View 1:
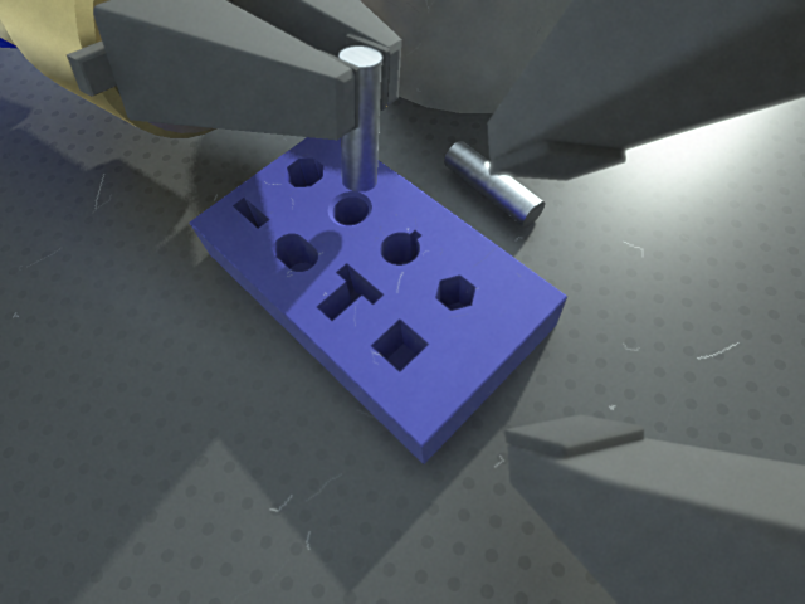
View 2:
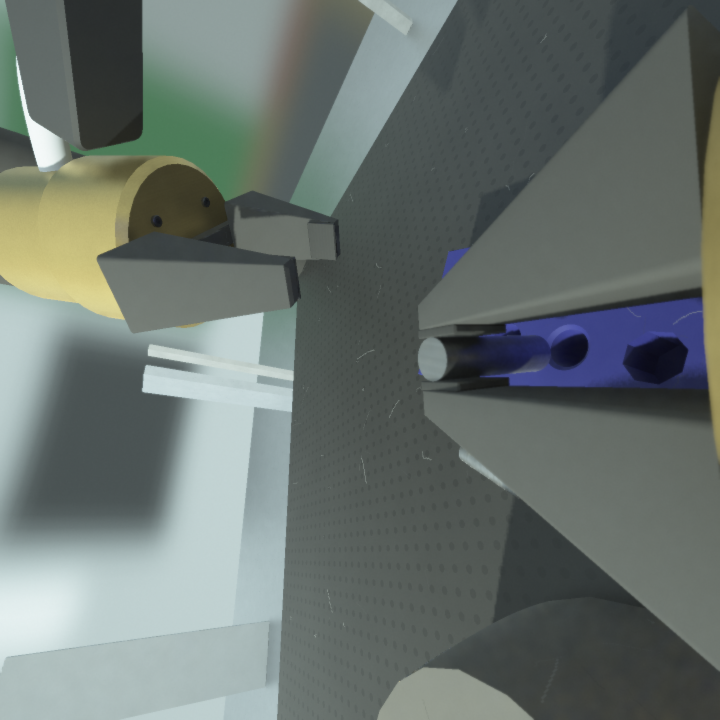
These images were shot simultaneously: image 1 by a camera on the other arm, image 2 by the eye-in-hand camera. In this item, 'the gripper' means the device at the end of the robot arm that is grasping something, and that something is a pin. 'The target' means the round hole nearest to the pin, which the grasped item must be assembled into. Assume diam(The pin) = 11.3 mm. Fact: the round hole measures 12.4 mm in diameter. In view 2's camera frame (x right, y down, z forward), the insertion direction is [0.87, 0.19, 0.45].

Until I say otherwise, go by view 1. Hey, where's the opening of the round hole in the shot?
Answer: (349, 208)
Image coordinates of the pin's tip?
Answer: (359, 181)
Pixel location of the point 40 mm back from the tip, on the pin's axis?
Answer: (360, 59)
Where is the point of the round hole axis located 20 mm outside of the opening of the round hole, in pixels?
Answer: (340, 167)
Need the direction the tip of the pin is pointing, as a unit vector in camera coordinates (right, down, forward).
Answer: [-0.06, 0.66, 0.75]
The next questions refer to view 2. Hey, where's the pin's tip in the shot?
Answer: (533, 353)
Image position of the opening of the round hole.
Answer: (566, 347)
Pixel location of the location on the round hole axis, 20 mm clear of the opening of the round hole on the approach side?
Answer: (524, 333)
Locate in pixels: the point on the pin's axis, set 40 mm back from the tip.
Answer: (433, 359)
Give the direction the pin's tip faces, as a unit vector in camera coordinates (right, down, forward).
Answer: [0.88, -0.05, 0.48]
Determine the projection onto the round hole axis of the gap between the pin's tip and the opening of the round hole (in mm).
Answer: 11.4 mm
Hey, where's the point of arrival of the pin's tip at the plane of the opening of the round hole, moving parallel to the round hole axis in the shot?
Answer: (556, 360)
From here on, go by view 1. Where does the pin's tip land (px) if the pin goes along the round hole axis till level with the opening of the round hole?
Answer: (363, 203)
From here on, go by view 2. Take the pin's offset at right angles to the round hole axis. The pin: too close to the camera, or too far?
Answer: Too far
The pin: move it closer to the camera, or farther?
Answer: Closer
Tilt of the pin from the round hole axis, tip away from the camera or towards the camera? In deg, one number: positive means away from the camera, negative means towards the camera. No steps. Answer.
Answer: +5
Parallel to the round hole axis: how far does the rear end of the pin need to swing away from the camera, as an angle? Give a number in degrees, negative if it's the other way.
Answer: +5
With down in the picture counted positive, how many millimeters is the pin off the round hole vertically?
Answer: 4.9 mm
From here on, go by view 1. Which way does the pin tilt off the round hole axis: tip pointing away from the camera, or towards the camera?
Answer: towards
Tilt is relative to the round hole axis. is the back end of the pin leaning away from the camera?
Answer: yes
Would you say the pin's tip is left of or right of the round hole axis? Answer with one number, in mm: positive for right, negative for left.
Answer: +5.0
